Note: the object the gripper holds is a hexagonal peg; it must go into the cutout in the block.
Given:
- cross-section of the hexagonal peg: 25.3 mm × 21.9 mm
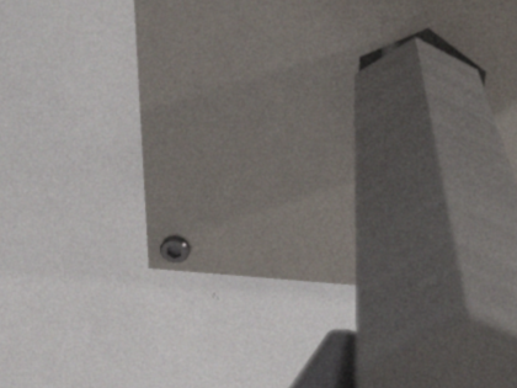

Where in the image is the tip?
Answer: [417, 105]

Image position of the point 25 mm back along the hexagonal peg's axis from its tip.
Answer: [427, 166]

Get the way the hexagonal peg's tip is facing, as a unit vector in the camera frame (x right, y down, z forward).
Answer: [-0.11, -0.55, 0.83]

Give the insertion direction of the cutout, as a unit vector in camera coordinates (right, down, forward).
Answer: [-0.07, -0.54, 0.84]

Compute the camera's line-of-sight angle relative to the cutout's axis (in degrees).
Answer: 21°

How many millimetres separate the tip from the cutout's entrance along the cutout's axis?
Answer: 3 mm

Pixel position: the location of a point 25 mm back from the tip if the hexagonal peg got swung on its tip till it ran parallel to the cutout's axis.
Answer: [422, 164]

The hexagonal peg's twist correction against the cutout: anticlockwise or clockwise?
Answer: The twist correction is clockwise.

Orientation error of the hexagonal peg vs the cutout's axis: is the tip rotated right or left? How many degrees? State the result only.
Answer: left, 2°

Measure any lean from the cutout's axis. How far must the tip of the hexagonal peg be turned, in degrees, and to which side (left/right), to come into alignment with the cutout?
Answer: 2 degrees, right

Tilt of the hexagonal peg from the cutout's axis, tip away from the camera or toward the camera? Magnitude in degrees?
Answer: toward, 1°
